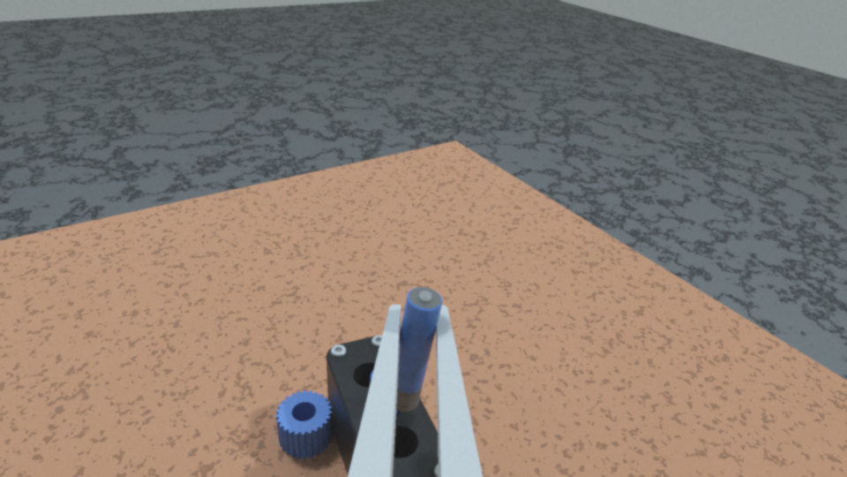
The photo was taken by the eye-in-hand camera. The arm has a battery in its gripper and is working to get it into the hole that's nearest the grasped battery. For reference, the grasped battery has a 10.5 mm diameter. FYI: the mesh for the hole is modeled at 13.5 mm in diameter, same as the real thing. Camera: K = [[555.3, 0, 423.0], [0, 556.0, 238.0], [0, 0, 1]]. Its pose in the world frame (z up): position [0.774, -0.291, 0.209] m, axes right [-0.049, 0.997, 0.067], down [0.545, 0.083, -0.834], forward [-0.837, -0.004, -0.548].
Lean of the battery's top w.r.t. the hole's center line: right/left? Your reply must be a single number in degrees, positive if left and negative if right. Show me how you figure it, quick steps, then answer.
Tip at (403, 399)
30 mm back along its center line: (417, 333)
If it were straight, that would be at (407, 332)
The difference has a component of 9.7 px right
At about 3.32 px/mm, that's 9.7 / 3.32 = 2.9 mm
Its top leans asin(2.9 / 30) = 6° that way, so its tip points left
So: -6

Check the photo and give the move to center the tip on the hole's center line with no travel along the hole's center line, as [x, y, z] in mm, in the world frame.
[-1.6, -0.2, 0.0]

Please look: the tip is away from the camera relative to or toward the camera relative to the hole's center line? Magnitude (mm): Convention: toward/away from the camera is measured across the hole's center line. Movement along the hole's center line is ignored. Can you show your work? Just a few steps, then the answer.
Tip at (403, 399), hole at (399, 441)
Gap along the axis ≈ 24.0 mm
Pushed straight in, it lands at (399, 445)
Its miss has a component of 3.8 px toward the camera
Scale that way ≈ 2.41 px/mm
Offset = 3.8 / 2.41 = 1.6 mm
So: Toward, 1.6 mm

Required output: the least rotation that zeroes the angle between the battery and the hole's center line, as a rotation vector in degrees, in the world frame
[6, 0, 0]
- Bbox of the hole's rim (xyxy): [380, 425, 418, 458]
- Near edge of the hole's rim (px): (398, 458)
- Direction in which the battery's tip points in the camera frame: [-0.16, 0.82, 0.54]
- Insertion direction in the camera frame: [-0.07, 0.83, 0.55]
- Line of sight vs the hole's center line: 37°
